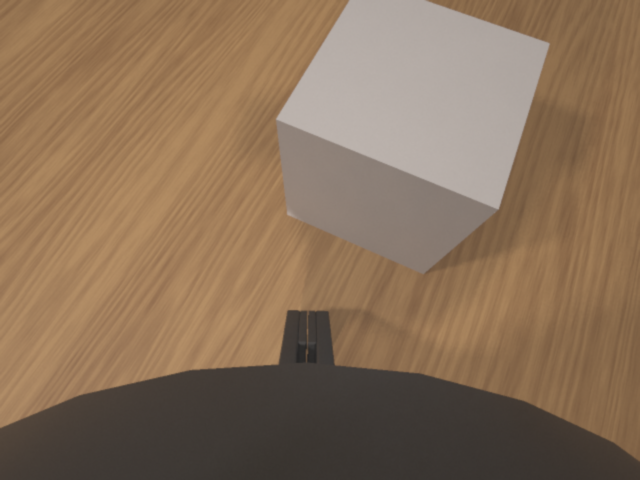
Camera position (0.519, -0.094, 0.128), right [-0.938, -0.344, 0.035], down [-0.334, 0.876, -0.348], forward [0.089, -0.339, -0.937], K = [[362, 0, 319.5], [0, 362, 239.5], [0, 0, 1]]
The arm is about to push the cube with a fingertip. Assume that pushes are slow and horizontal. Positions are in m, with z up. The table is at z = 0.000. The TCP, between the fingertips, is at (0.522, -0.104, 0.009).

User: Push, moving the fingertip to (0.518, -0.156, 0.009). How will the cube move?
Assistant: It slides along with almost no turn.
